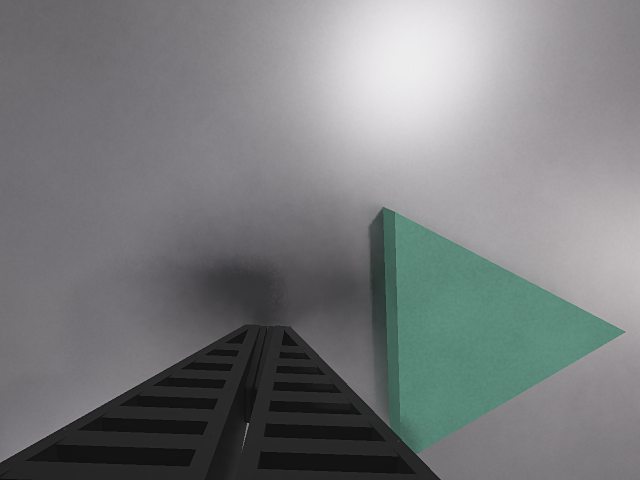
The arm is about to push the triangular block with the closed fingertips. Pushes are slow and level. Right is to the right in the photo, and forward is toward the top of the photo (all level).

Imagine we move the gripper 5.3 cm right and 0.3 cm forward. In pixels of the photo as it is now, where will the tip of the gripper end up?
[468, 328]

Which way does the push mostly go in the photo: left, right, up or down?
right

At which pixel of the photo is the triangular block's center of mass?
[462, 328]

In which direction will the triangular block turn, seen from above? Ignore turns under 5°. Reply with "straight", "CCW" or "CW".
straight
